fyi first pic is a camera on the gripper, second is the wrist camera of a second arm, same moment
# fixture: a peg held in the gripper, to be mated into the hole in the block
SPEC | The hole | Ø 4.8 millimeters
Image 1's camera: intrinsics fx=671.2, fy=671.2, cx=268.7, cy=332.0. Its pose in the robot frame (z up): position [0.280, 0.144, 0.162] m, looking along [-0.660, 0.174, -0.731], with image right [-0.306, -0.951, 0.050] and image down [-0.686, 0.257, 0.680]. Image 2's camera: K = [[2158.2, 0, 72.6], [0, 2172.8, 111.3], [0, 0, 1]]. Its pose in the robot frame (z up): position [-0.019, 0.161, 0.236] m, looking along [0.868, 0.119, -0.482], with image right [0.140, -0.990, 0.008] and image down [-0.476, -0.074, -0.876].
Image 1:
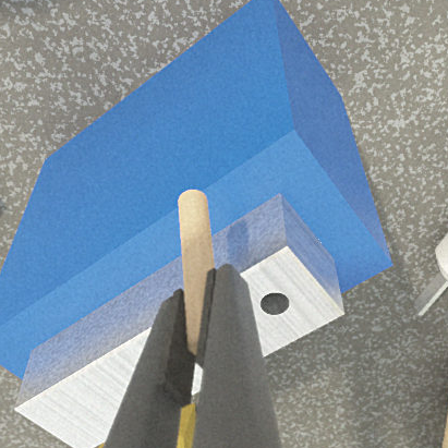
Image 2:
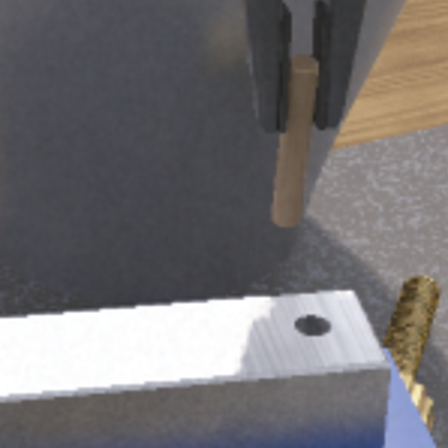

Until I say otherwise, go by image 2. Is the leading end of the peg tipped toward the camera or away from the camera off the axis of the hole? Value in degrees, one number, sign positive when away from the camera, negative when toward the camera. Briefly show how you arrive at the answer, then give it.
If it were straight, the peg would be seen about 59° from end-on
It's seen about 51° from end-on
Its tail end leans 59 - 51 = 8° toward the camera, so its leading end points away from the camera
Final answer: 8

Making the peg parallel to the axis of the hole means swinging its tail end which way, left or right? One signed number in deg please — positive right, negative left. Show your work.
Leading end at (286, 219)
20 mm back along its center line: (299, 101)
If it were straight, that would be at (294, 89)
The difference has a component of 5.7 px right
At about 7.64 px/mm, that's 5.7 / 7.64 = 0.7 mm
Its tail end leans asin(0.7 / 20) = 2° that way, so its leading end points left
Final answer: -2

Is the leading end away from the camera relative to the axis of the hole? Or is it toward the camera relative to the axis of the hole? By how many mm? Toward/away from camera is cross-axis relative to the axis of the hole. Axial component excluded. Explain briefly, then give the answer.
Image 2: leading end at (286, 219), hole at (312, 325)
Image 1: leading end at (192, 200), hole at (274, 303)
Let g be the gap along the axis, d the offset away from image 2's camera, and s the offset to the right in image 2
s ≈ -4.4 mm
In image 2 it looks 14.0 mm out along the axis: 0.83 g + 0.56 d + 0.01 s = 14.0
In image 1 it looks -15.2 mm out along the axis: 0.65 g - 0.74 d - 0.19 s = -15.2
Solving: g = 1.4 mm, d = 22.9 mm
Final answer: Away, 22.9 mm

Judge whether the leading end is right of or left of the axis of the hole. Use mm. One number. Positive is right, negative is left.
-4.4
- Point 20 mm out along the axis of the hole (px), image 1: (283, 397)
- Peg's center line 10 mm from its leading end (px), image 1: (197, 249)
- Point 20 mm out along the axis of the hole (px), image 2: (322, 190)
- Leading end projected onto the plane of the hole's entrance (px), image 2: (285, 227)
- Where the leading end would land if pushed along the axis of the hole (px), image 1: (193, 195)
